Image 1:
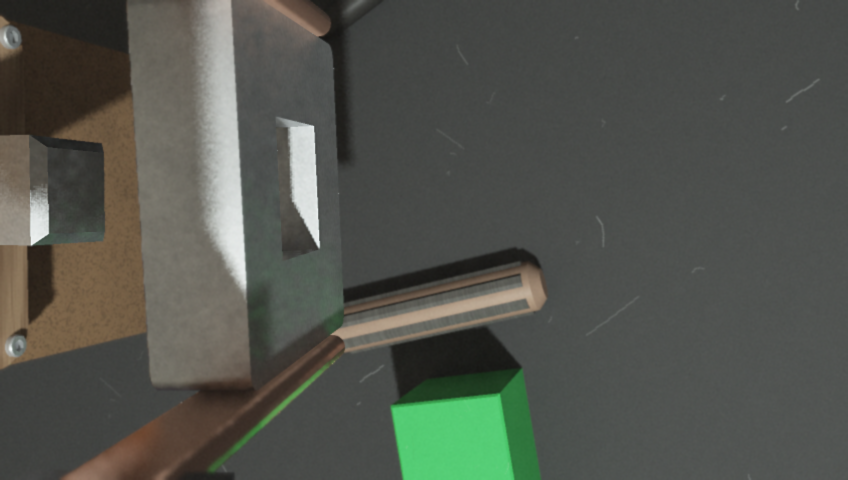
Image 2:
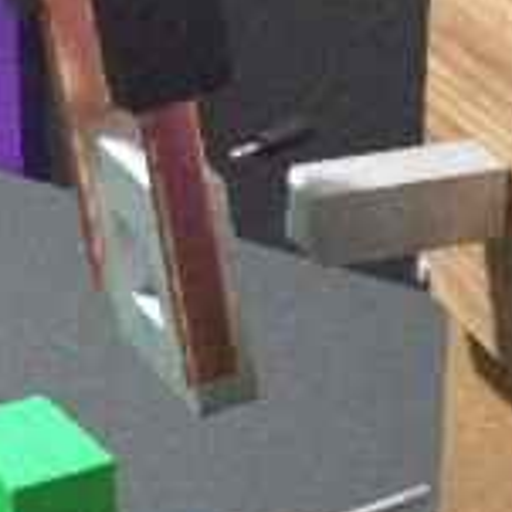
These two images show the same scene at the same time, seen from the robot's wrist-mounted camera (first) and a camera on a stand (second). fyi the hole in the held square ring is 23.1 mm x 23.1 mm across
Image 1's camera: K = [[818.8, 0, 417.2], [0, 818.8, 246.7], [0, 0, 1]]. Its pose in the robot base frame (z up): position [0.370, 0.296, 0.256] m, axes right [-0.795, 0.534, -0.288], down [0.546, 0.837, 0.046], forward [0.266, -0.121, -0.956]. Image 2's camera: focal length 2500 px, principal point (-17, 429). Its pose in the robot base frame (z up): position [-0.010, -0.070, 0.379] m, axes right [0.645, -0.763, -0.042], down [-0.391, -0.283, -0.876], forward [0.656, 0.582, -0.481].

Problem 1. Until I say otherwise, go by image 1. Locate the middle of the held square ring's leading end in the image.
(215, 191)
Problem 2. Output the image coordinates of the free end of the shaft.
(77, 191)
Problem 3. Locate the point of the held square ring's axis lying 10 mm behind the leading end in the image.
(269, 189)
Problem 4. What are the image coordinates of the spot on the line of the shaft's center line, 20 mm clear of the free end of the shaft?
(173, 191)
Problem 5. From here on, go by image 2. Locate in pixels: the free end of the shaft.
(298, 218)
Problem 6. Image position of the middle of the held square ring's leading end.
(196, 248)
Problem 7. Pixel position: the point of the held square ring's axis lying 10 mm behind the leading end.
(158, 261)
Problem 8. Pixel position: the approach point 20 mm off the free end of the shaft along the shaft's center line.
(220, 230)
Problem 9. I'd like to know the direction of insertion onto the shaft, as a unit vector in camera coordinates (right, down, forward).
[0.96, -0.16, 0.21]
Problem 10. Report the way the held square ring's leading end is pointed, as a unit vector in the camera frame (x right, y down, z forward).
[0.93, -0.31, 0.17]
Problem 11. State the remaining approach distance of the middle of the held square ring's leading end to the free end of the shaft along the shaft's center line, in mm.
26.0 mm
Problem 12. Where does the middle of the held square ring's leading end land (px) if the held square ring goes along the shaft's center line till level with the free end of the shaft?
(298, 232)
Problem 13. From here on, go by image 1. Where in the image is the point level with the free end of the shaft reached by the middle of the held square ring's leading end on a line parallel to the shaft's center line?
(91, 191)
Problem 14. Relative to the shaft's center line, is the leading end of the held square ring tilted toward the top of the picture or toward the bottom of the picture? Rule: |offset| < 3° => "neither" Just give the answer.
neither
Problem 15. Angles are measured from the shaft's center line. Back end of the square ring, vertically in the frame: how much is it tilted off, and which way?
2°, up
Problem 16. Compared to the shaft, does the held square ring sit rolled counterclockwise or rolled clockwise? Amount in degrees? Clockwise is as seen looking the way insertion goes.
2° counterclockwise
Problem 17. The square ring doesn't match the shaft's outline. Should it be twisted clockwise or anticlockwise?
clockwise
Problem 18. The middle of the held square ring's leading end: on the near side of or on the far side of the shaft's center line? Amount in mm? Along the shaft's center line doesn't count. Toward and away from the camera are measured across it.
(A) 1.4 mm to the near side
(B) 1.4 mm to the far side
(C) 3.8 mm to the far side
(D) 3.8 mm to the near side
C
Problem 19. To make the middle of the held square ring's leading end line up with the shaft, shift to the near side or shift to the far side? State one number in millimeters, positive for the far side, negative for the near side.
-3.8
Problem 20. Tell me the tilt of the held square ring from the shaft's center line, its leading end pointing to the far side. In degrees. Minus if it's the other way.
-9
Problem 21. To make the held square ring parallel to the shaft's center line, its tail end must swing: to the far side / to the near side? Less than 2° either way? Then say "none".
Near side
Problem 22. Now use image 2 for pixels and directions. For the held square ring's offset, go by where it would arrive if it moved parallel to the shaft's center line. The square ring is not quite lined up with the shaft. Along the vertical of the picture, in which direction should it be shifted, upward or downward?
Upward
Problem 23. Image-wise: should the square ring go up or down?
Up
